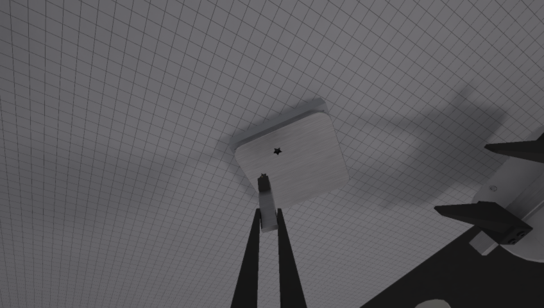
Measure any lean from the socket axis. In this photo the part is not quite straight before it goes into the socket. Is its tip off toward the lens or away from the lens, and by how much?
Away from the lens, 6°

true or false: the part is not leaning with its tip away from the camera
false

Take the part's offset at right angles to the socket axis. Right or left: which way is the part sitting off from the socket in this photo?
left

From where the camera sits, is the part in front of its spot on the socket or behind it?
behind

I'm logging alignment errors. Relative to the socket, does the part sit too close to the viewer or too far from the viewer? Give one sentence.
It sits too far from the viewer.

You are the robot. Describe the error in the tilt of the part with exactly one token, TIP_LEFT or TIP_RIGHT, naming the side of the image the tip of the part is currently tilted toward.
TIP_LEFT

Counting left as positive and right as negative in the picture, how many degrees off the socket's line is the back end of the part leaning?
-2°
